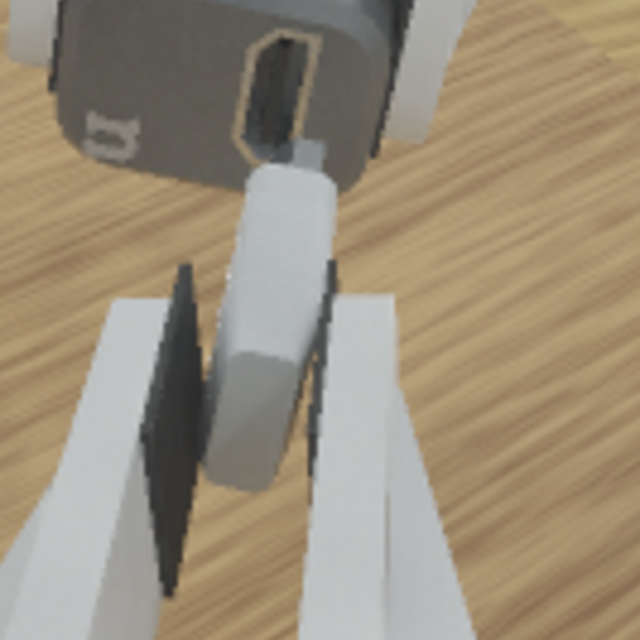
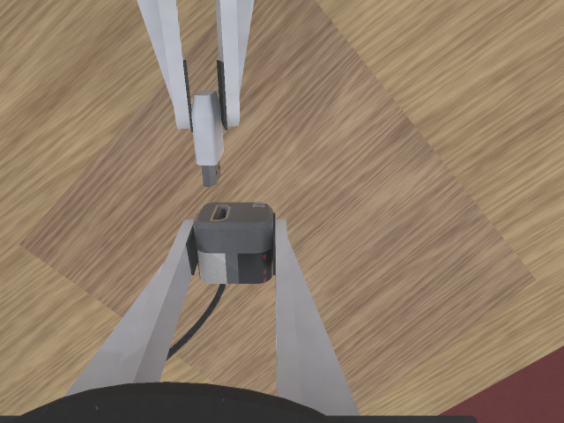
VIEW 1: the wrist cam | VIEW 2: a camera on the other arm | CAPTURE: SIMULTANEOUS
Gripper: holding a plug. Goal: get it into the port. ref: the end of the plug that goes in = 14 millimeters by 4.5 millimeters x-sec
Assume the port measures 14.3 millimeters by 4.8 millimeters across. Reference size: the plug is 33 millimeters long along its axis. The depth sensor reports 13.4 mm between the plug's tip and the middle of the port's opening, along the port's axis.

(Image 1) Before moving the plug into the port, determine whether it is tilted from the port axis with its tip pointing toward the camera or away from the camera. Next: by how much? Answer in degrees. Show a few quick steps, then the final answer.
Tip at (285, 201)
30 mm back along its center line: (254, 402)
If it were straight, that would be at (252, 422)
The difference has a component of 19.9 px toward the camera
At about 9.49 px/mm, that's 19.9 / 9.49 = 2.1 mm
Its rear end leans asin(2.1 / 30) = 4° that way, so its tip points away from the camera
=> Away, 4°
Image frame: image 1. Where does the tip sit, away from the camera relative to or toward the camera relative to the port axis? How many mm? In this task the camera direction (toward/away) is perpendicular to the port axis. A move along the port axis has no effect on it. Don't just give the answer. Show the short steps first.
Image 1: tip at (285, 201), port at (273, 100)
Image 2: tip at (213, 179), port at (221, 212)
Let g be the gap along the axis, d the offset away from image 1's camera, and s the offset to the right in image 1
s ≈ 2.6 mm
In image 1 it looks 8.9 mm out along the axis: 0.53 g + 0.84 d - 0.01 s = 8.9
In image 2 it looks 13.2 mm out along the axis: 0.91 g + 0.4 d + 0.06 s = 13.2
Solving: g = 13.4 mm, d = 2.2 mm
=> Away, 2.2 mm
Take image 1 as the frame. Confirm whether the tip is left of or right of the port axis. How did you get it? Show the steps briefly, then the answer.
Tip at (285, 201), port at (273, 100)
Gap along the axis ≈ 13.4 mm
Pushed straight in, it lands at (297, 122)
Its miss has a component of 26.8 px right
Scale that way ≈ 10.27 px/mm
Offset = 26.8 / 10.27 = 2.6 mm
=> Right
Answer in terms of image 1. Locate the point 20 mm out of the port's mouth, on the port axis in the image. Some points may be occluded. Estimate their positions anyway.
(252, 220)
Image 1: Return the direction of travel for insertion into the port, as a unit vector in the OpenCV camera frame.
[0.04, -0.62, 0.79]
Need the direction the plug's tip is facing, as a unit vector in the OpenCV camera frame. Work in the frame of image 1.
[0.03, -0.56, 0.83]
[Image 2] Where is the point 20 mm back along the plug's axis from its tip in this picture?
(208, 129)
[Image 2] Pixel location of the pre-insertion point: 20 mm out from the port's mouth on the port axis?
(217, 165)
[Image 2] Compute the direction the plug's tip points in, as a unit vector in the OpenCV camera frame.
[-0.01, 0.88, 0.47]
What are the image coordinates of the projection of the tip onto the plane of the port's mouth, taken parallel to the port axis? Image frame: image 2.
(215, 210)
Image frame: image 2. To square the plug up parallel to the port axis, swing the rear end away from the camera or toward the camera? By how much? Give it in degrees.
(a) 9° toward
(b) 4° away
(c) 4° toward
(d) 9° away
b
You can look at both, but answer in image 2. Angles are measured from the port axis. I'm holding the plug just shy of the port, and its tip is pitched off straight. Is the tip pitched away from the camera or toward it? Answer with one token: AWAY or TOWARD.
AWAY
